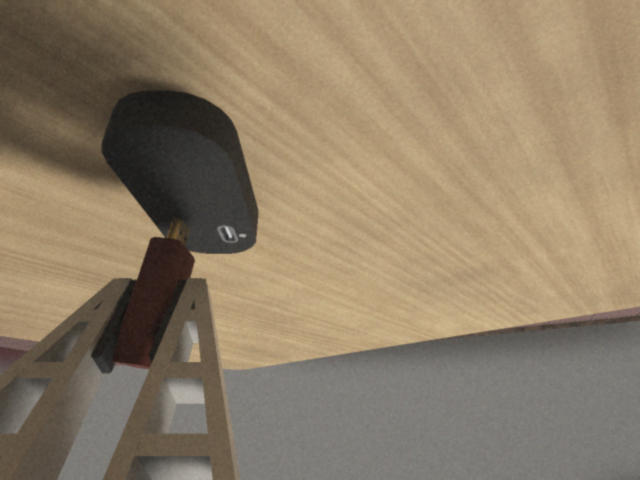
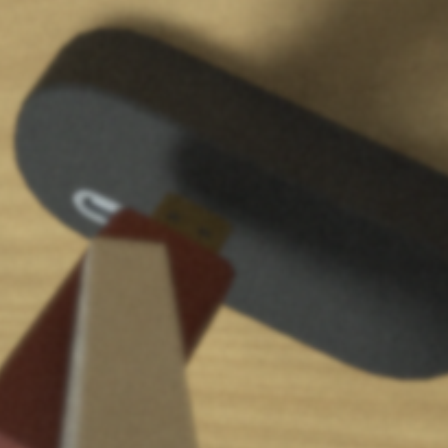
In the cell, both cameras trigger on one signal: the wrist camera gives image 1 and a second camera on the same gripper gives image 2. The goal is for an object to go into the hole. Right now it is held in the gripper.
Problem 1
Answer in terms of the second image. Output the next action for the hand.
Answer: Tilt the object's back end 4° right and 6° away from the camera, pivoting on its tip. Move the object 7.8 mm left and 11.2 mm away from the camera. Then push it straight in.
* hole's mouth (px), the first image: [228, 234]
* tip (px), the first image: [181, 224]
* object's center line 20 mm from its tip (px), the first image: [159, 296]
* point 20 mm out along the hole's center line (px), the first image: [219, 301]
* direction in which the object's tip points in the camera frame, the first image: [0.12, -0.90, 0.41]
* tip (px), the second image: [199, 212]
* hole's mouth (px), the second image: [115, 216]
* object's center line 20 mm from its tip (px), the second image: [113, 342]
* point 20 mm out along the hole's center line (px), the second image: [35, 351]
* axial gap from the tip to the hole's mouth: 1.8 mm
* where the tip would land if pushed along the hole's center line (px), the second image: [205, 200]
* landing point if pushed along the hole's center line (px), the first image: [182, 218]

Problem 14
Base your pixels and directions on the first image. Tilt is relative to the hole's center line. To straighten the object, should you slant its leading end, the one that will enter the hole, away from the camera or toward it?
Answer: away

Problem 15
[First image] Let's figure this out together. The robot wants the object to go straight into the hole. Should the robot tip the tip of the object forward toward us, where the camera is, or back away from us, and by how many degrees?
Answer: Back away from us, 5 degrees.

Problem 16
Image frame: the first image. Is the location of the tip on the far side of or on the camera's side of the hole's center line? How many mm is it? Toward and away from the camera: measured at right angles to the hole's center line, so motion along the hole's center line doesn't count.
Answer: 5.4 mm to the camera's side

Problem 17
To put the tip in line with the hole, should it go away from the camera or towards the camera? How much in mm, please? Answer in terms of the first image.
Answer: 5.4 mm away
